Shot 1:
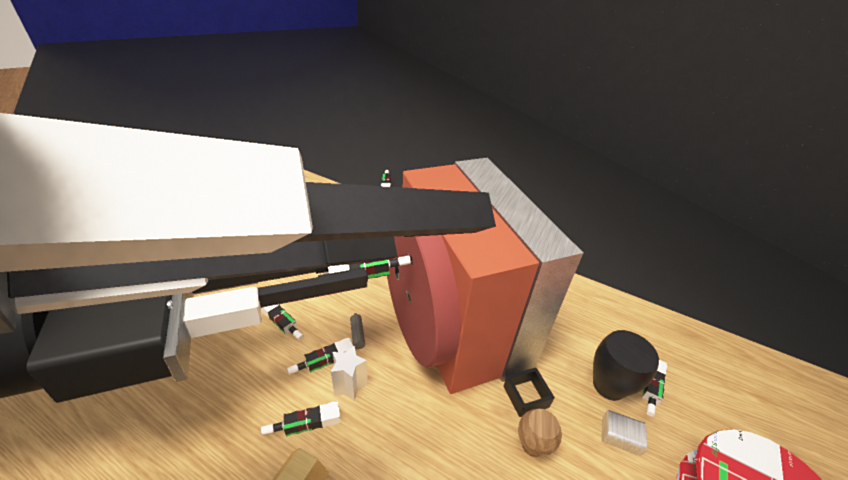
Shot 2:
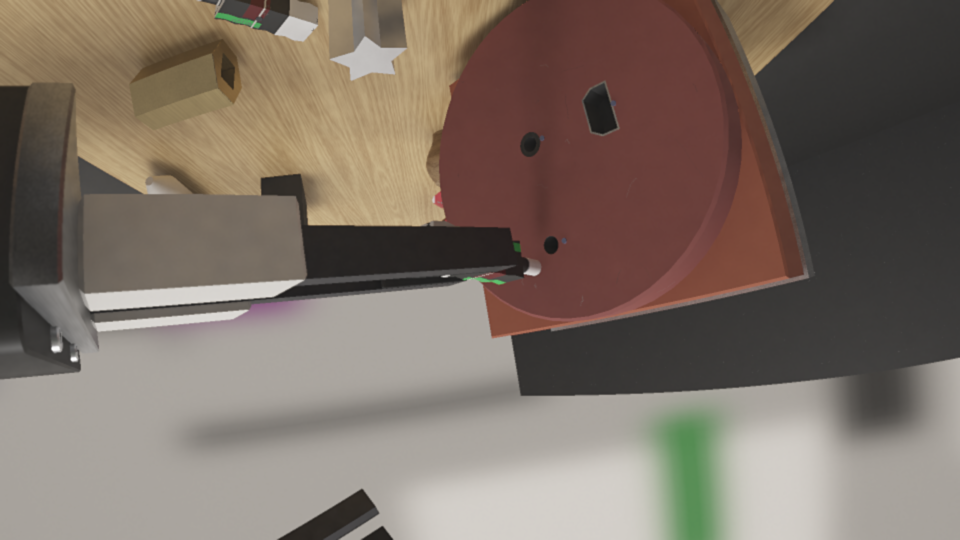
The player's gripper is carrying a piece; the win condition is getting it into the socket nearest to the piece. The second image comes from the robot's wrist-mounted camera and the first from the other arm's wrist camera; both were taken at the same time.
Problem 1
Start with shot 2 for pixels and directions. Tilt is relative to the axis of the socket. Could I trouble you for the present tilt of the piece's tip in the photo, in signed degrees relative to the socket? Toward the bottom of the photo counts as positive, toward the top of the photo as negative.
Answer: +6.8°

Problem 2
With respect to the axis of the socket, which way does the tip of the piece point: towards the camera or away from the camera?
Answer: away

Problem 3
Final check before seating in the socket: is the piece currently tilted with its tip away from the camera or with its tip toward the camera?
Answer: It is tilted with its tip 5.1° away from the camera.

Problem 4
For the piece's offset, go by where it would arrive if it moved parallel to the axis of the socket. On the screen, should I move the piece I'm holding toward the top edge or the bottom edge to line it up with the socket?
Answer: top

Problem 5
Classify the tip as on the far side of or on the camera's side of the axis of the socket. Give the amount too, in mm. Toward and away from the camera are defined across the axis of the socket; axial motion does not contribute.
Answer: 4.4 mm to the far side

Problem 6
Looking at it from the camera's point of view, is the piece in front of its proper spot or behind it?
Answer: behind
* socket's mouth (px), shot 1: (411, 260)
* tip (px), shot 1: (409, 259)
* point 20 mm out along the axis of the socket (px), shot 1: (385, 265)
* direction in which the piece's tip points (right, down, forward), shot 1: [0.97, -0.18, 0.17]
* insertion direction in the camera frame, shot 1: [0.93, -0.18, 0.32]
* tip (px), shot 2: (534, 267)
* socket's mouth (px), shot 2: (551, 245)
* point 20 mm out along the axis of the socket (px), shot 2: (515, 243)
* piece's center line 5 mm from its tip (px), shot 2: (527, 266)
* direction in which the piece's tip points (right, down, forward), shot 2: [0.65, 0.11, 0.75]
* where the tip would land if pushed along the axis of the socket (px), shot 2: (541, 267)
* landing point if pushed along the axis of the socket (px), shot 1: (414, 258)

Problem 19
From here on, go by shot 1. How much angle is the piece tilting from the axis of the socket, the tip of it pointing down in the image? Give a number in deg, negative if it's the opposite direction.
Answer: +0.8

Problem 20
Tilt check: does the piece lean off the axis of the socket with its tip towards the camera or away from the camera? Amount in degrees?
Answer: 8.5 degrees towards

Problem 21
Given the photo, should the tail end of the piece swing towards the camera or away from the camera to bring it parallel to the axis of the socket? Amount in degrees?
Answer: 8.5 degrees towards

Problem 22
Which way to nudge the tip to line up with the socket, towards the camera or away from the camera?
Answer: away

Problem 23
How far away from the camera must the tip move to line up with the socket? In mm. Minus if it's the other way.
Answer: +9.5
